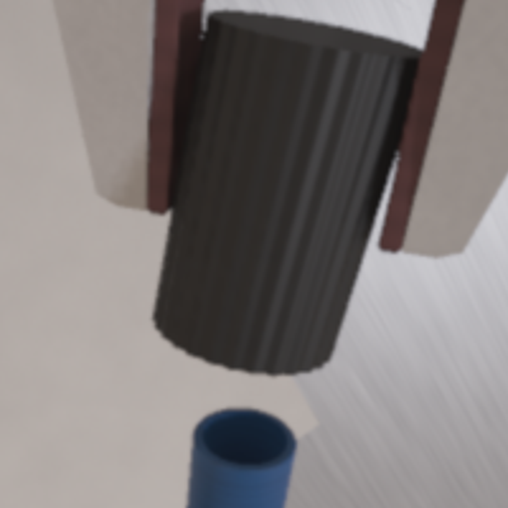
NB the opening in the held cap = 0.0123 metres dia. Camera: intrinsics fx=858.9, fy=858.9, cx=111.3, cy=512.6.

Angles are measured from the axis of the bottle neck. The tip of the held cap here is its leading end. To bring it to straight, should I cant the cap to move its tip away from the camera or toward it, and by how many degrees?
Tip away from the camera, 9°
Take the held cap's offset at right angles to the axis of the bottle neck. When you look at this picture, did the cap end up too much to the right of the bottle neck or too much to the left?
left
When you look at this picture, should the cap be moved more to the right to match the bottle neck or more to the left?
right
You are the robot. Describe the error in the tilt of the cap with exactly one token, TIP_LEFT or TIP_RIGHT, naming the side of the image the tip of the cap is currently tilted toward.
TIP_LEFT
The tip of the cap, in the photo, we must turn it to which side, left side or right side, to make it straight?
right
